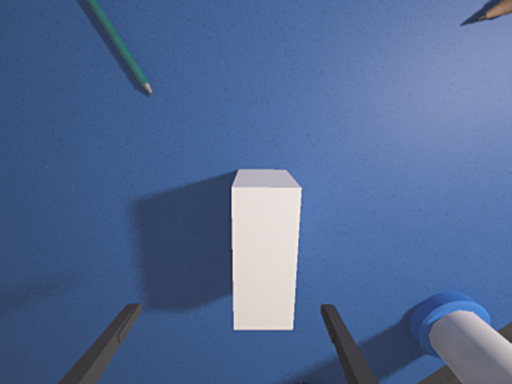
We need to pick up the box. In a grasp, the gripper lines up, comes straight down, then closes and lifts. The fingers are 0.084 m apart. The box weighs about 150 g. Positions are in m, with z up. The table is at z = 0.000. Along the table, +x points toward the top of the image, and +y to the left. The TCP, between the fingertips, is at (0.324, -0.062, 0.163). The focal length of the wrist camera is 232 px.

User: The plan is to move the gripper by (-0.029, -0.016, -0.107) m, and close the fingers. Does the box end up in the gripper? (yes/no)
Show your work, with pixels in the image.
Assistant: Open fingertips: (215, 250) and (303, 250)
Their height above the table: 0.056 m
Way in: clear.
The fingers overlap it by 0.030 m from their tips.
Width at the pads: 0.051 m
Once gripped, the pads press on it head-on.
Weight: about 150 g
Center of mass: (262, 240), 0.004 m horizontally from the middle of where it's gripped
The pads can hold that.
Answer: yes
